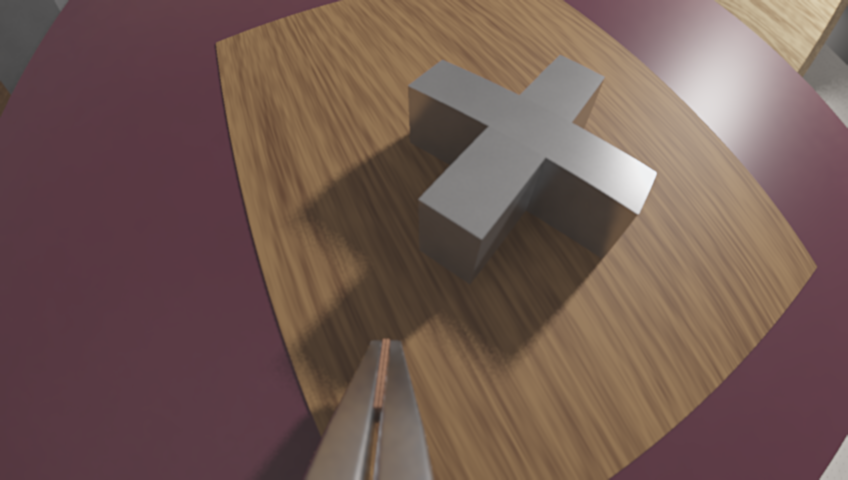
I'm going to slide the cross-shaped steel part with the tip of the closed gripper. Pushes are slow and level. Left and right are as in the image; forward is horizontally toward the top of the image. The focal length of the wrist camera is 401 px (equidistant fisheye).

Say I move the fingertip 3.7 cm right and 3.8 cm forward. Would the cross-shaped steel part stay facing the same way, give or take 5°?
No

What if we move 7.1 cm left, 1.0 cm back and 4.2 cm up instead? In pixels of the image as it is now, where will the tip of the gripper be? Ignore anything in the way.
(77, 317)

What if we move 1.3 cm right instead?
(431, 347)

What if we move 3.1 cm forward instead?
(390, 250)

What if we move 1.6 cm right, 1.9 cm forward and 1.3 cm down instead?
(441, 301)
